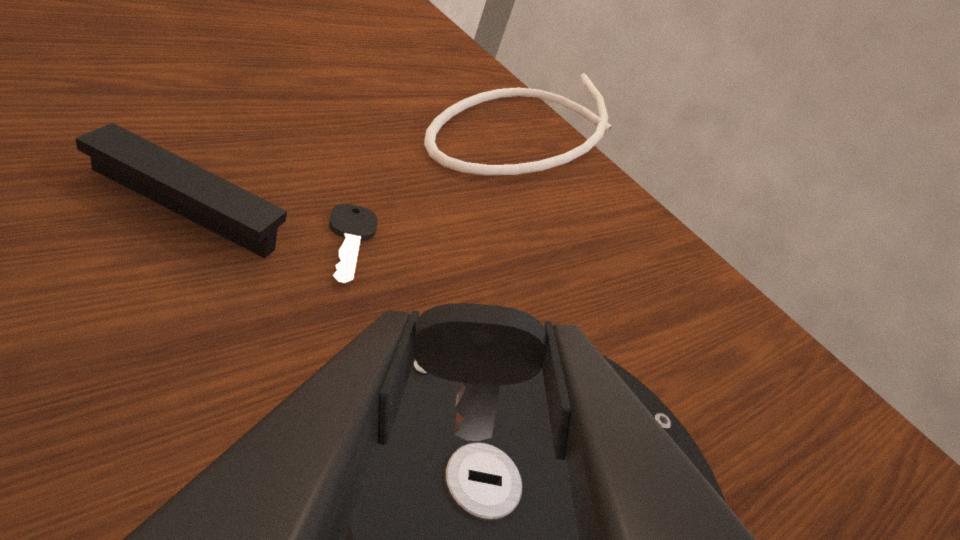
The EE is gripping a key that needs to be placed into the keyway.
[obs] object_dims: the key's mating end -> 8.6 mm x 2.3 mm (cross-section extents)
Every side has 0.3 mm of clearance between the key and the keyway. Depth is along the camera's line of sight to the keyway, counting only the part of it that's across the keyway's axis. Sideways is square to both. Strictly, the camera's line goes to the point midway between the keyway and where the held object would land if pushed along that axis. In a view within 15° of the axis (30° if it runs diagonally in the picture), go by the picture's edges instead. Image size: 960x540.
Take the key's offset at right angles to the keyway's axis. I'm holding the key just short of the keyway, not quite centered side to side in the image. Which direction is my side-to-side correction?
Rightward.

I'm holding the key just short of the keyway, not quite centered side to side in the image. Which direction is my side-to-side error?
Leftward.

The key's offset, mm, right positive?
-7.9 mm

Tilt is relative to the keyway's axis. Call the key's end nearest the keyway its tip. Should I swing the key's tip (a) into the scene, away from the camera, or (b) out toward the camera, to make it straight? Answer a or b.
b

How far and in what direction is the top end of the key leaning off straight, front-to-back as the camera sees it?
19° toward the camera

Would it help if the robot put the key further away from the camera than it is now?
Yes

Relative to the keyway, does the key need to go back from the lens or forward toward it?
Back from the lens, 8.8 mm.

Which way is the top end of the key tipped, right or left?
It's tipped left.
